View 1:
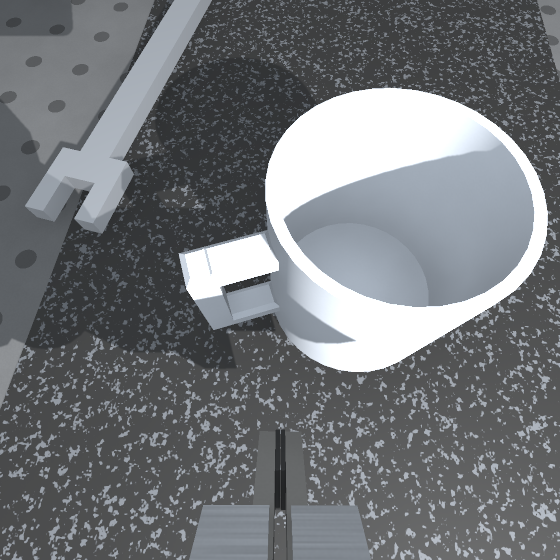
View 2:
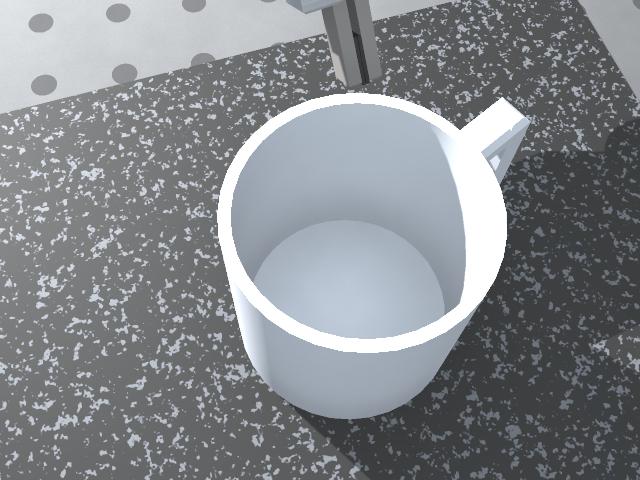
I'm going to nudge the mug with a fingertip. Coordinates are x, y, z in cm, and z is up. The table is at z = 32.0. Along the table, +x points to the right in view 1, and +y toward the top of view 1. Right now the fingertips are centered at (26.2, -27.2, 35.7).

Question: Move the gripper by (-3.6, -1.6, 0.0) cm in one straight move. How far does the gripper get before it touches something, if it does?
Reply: All the way

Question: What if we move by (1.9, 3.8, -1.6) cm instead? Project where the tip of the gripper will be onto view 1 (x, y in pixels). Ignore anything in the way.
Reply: (327, 341)
